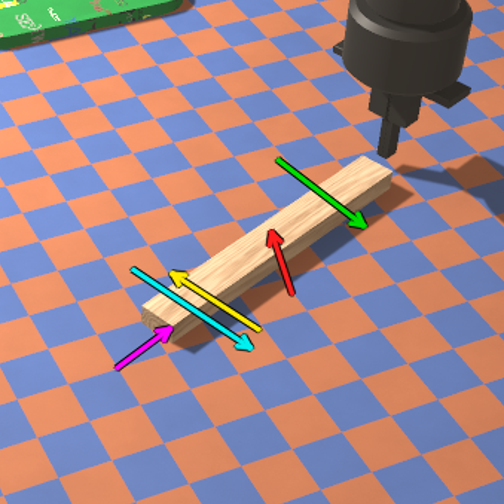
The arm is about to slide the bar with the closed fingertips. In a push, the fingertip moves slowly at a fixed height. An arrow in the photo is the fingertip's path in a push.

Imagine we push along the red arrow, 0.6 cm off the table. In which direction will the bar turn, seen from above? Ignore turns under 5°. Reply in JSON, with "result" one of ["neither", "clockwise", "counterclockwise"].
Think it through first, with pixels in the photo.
The push goes from (292, 293) to (271, 232).
In the photo, it goes mostly up.
The center of mass is at (273, 243).
The push's line passes through the center of mass.
Pushing up, through the center of mass, slides it with almost no turn.
Answer: {"result": "neither"}
